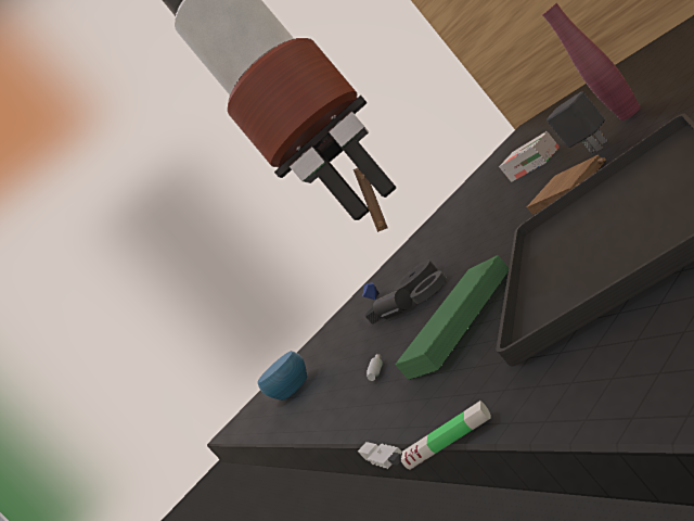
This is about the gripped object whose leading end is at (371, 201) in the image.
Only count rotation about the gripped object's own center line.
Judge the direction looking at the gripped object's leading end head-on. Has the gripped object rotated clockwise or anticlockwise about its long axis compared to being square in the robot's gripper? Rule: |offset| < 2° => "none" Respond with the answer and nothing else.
clockwise
